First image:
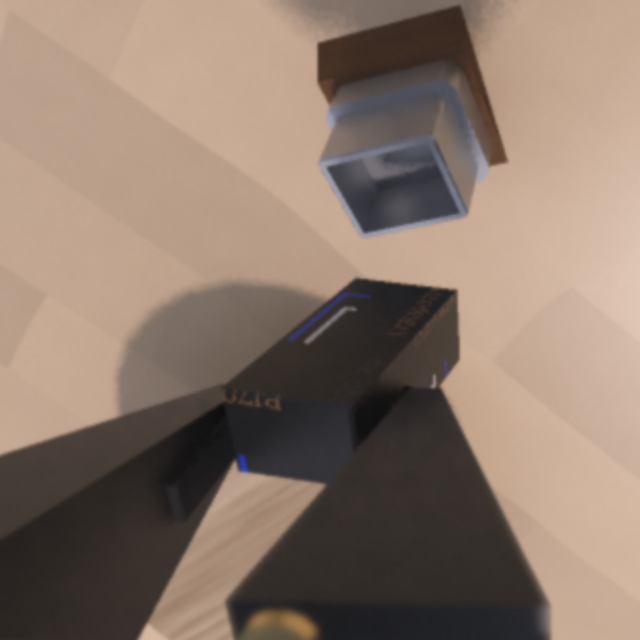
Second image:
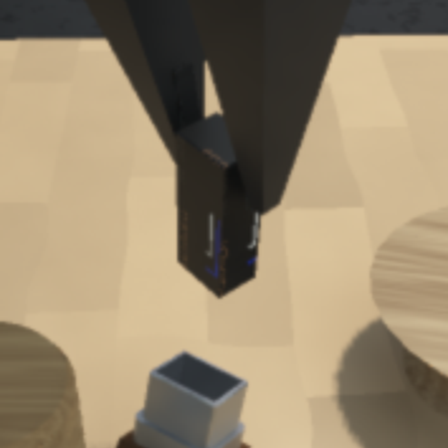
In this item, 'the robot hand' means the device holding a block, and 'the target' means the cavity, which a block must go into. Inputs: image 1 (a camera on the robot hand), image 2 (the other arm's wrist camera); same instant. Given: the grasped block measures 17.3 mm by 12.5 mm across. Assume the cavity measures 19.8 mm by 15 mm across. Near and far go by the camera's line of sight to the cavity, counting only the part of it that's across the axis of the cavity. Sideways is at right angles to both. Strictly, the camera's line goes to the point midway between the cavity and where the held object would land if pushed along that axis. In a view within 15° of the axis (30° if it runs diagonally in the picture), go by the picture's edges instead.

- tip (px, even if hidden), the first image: (409, 317)
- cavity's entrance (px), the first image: (394, 190)
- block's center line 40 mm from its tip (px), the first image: (293, 439)
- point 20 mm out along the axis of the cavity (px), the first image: (371, 260)
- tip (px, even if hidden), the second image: (216, 270)
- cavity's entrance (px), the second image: (199, 376)
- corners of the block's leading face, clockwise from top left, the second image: (179, 263), (213, 244), (253, 278), (219, 298)
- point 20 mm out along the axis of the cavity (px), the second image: (211, 312)
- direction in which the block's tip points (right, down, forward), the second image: [0.01, 0.56, 0.83]
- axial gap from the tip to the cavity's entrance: 27.6 mm
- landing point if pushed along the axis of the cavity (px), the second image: (199, 359)
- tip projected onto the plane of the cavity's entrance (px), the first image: (435, 218)

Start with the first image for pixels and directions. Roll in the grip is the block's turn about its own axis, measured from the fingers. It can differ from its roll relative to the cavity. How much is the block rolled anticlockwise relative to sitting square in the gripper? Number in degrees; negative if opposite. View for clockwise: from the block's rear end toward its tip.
-2

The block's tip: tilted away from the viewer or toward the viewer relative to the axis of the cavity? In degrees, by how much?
away, 15°

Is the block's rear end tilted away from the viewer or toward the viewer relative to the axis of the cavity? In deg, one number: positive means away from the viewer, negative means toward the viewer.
-15

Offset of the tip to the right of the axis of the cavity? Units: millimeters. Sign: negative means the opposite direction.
8.4

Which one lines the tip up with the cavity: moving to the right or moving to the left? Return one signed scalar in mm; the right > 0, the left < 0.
-8.4

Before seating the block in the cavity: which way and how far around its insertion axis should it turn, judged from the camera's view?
counterclockwise 16°

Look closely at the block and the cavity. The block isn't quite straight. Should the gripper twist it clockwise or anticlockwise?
anticlockwise

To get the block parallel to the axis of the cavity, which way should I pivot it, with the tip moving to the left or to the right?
left

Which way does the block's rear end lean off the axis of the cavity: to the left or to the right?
left

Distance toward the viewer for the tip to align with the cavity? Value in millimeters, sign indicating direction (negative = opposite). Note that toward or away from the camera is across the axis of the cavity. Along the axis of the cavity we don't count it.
2.9

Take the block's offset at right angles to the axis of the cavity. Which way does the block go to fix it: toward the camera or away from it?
Toward the camera, 2.9 mm.

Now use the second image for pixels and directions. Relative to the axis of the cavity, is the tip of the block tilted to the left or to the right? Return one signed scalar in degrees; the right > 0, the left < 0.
6

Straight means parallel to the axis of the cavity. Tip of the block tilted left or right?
Right
